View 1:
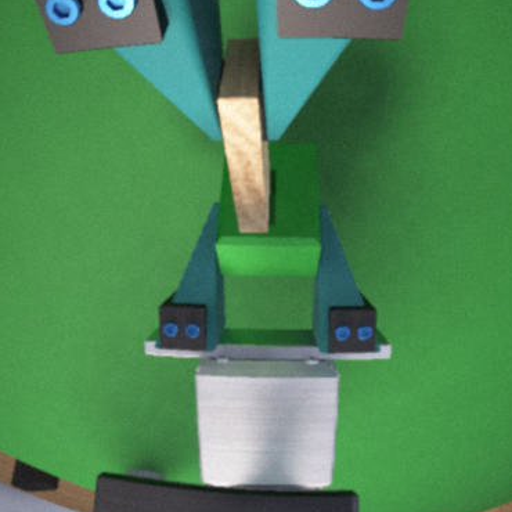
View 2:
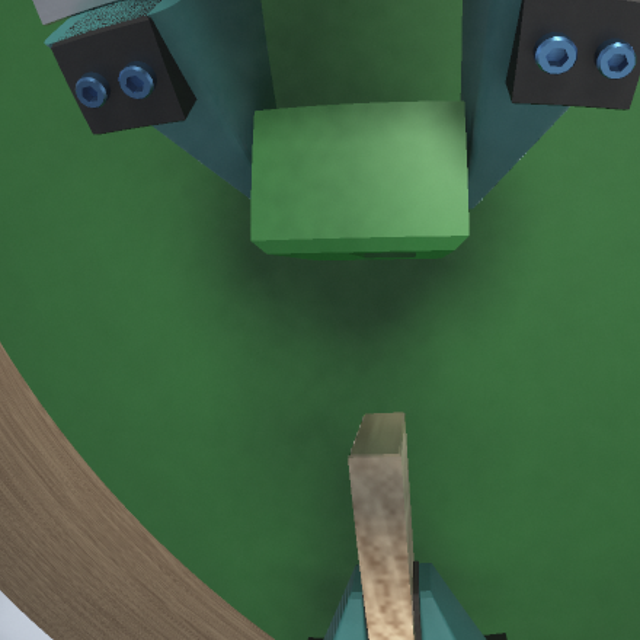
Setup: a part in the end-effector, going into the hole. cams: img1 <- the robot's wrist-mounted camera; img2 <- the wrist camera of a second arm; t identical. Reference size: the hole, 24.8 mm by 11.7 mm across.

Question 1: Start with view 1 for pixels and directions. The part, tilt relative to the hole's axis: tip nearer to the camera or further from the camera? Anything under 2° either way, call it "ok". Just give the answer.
ok
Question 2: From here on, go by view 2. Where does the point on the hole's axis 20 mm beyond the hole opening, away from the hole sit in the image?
(388, 354)
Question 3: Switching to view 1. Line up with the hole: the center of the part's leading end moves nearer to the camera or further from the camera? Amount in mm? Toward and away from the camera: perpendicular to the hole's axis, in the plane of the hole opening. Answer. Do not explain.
23 mm further
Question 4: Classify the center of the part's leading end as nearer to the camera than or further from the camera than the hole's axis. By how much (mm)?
23 mm nearer
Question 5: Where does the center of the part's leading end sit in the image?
(255, 201)
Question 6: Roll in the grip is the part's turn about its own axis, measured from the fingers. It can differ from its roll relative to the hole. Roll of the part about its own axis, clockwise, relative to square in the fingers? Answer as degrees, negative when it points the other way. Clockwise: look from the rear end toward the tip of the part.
0
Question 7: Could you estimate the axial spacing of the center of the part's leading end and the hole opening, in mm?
29
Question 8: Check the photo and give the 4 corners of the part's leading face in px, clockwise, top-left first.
(244, 173), (269, 172), (267, 232), (240, 233)
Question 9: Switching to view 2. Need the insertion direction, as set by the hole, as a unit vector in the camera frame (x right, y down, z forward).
[-0.02, -1.00, 0.00]
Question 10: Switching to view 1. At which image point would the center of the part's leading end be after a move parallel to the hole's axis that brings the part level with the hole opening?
(257, 251)
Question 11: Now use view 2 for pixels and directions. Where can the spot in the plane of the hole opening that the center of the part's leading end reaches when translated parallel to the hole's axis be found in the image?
(375, 249)
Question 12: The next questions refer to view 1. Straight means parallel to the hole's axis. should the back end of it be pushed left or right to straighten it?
right
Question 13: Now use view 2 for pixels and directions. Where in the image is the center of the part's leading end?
(379, 431)
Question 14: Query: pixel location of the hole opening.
(386, 255)
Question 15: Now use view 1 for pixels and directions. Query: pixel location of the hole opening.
(259, 195)
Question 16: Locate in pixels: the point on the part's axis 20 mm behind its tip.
(250, 153)
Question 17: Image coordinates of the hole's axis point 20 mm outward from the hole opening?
(258, 159)
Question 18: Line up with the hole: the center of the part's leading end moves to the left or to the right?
right
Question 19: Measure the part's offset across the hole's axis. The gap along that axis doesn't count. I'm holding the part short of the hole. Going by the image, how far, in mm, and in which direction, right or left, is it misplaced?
1 mm, left
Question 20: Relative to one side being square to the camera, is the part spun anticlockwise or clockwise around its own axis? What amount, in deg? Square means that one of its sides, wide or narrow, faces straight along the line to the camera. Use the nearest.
7° clockwise
